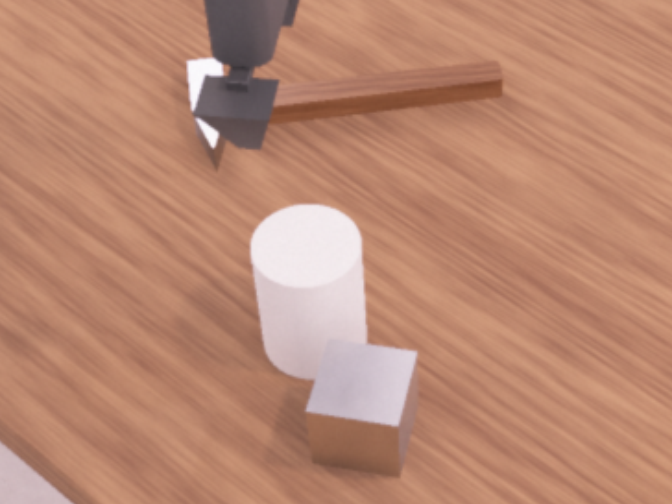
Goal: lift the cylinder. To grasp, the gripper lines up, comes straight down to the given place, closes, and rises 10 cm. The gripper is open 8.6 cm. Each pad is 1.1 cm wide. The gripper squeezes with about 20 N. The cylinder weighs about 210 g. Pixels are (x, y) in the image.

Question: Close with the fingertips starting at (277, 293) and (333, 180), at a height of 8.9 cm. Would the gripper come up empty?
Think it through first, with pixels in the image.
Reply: Way in: clear.
Between the pads: nothing. They close 0.6 cm short of it.
Answer: Yes.
